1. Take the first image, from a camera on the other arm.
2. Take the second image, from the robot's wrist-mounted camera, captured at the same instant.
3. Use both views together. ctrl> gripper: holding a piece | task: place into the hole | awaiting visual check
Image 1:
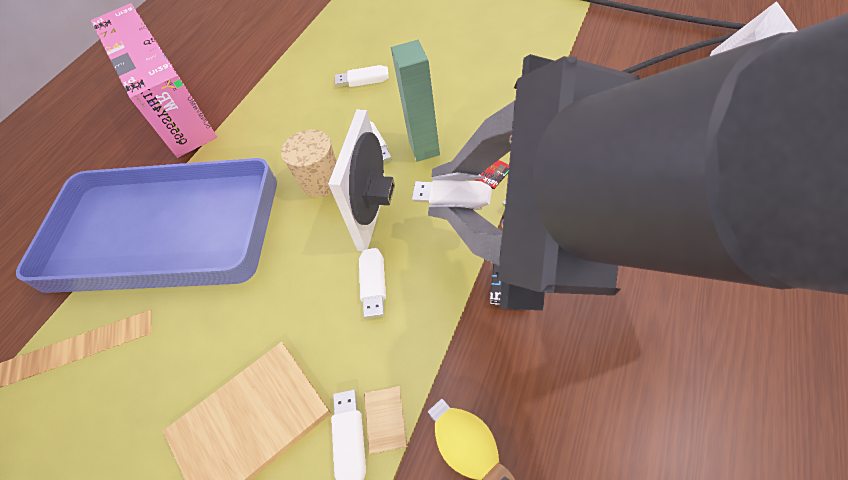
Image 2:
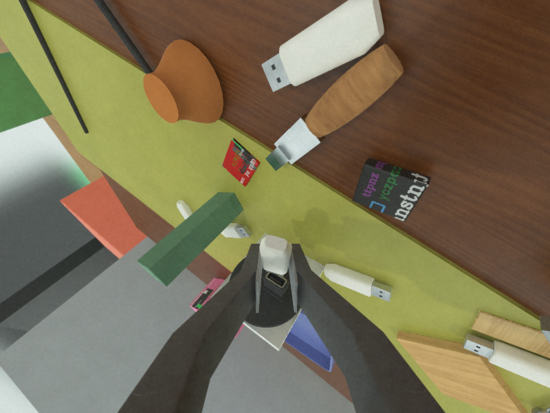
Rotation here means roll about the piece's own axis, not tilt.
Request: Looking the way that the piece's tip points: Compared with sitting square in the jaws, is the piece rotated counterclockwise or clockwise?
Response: Clockwise
